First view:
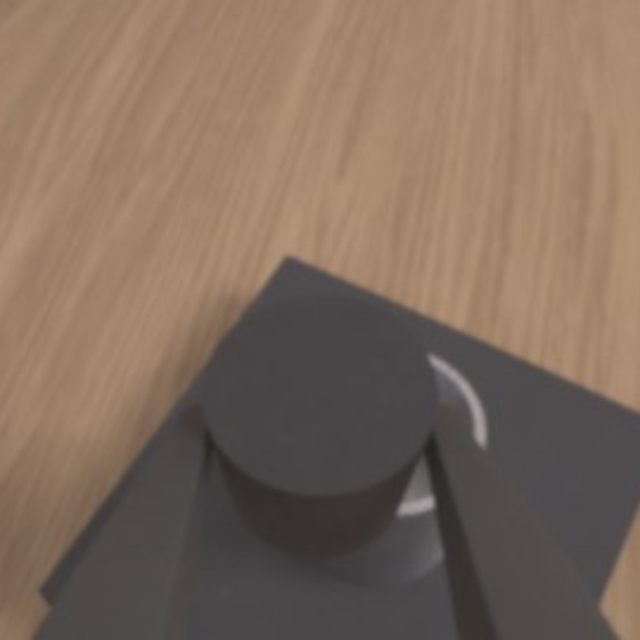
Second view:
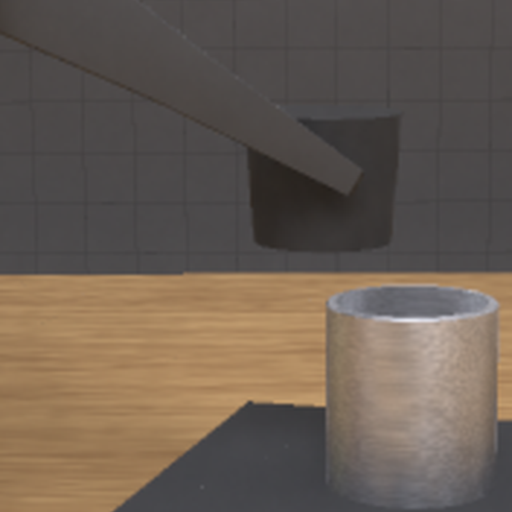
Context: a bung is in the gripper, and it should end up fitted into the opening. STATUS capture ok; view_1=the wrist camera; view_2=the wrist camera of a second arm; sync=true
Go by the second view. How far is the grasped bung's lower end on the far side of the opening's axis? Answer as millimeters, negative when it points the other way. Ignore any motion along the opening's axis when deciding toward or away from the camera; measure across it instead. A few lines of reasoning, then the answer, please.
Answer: The second view: leading end at [322, 240], opening at [412, 301]
The first view: leading end at [317, 476], opening at [390, 425]
Let g be the gap along the axis, d the offset away from the second view's camera, and s the offset to the right in the second view
s ≈ -17.0 mm
In the second view it looks 11.3 mm out along the axis: 0.98 g + 0.2 d + 0.01 s = 11.3
In the first view it looks -9.3 mm across the axis (right is positive): -1.0 d + 0.08 s = -9.3
Solving: g = 10.1 mm, d = 7.9 mm
=> 7.9
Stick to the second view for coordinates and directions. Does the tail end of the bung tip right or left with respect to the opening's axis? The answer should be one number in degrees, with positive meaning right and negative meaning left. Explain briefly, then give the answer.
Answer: Leading end at [322, 240]
20 mm back along its center line: [323, 135]
If it were straight, that would be at [322, 135]
The difference has a component of 0.9 px right
At about 5.29 px/mm, that's 0.9 / 5.29 = 0.2 mm
Its tail end leans asin(0.2 / 20) = 1° that way, so its leading end points left
=> 1
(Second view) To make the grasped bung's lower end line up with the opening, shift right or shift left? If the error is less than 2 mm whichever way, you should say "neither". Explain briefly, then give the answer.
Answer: Leading end at [322, 240], opening at [412, 301]
Gap along the axis ≈ 10.0 mm
Pushed straight in, it lands at [322, 292]
Its miss has a component of 89.5 px left
Scale that way ≈ 5.28 px/mm
Offset = 89.5 / 5.28 = 17.0 mm
=> Right
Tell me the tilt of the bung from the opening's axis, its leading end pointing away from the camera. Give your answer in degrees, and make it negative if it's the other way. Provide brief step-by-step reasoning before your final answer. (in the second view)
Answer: If it were straight, the bung would be seen about 80° from end-on
It's seen about 81° from end-on
Its tail end leans 81 - 80 = 1° away from the camera, so its leading end points toward the camera
=> -1
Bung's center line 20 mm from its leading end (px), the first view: [319, 406]
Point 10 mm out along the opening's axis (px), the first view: [395, 393]
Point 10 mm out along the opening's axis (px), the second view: [412, 248]
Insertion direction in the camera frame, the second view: [0.01, 0.98, 0.19]
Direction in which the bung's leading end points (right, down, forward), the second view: [0.00, 0.98, 0.18]
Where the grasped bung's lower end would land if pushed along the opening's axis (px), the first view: [316, 504]
